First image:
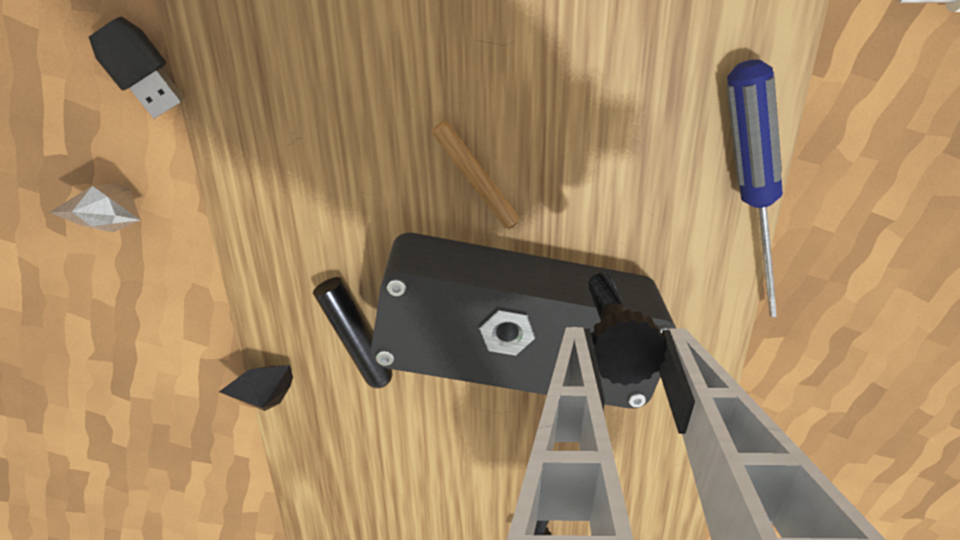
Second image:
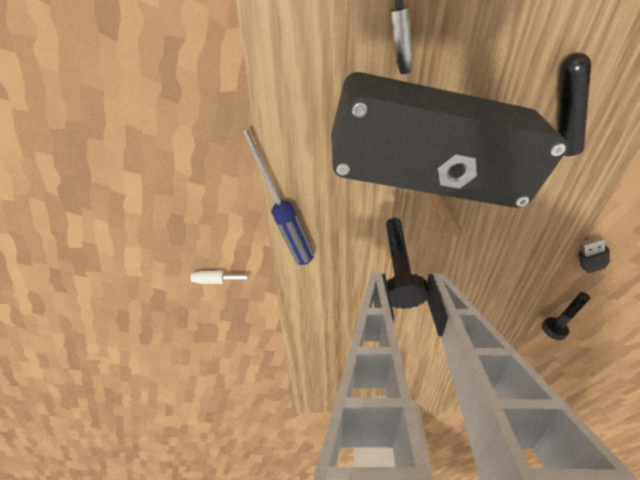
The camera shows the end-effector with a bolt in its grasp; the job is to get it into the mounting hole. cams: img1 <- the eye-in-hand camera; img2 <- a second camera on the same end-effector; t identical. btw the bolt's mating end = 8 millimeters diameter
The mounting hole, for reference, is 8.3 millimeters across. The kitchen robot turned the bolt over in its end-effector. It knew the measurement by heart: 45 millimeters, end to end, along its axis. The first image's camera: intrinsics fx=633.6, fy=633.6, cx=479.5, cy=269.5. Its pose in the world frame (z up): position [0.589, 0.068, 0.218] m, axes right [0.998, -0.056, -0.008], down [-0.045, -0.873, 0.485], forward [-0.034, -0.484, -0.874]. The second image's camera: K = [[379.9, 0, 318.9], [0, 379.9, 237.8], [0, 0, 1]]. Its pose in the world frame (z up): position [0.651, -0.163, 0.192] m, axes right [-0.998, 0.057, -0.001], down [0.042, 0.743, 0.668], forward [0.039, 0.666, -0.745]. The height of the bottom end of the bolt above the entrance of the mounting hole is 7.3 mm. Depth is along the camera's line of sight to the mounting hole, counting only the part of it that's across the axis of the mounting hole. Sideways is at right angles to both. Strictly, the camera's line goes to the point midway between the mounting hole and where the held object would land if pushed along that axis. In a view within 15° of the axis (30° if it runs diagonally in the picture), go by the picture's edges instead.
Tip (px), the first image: [600, 283]
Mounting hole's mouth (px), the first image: [507, 334]
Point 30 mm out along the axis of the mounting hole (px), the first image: [510, 389]
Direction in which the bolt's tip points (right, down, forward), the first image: [0.01, -0.38, 0.93]
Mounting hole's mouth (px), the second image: [458, 172]
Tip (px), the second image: [393, 222]
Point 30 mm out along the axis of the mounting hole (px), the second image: [477, 210]
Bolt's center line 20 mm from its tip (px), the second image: [398, 252]
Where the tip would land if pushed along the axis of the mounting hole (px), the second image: [391, 213]
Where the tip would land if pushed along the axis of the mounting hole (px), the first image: [596, 272]
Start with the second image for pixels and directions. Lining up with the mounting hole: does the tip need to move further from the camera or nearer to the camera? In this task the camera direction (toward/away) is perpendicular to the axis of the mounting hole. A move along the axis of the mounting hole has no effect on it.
Nearer
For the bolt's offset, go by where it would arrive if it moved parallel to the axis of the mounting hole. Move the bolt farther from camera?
No
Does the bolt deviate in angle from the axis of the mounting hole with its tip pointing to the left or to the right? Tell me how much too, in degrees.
3° right
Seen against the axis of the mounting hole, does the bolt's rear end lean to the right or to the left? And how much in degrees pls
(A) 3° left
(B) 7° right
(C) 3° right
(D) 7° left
A
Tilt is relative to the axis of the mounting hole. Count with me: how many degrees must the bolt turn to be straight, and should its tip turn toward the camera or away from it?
6 degrees, away from the camera.
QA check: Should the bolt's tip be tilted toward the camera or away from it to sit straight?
The tip should be tilted 6° away from the camera.
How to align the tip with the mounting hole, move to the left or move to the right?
Right
